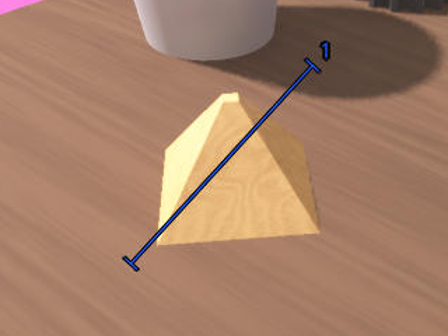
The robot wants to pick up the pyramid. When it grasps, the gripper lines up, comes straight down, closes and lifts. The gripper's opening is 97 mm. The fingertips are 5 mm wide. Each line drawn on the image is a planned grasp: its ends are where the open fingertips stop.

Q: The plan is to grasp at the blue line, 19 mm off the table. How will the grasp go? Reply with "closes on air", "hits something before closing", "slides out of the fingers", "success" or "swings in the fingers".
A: slides out of the fingers
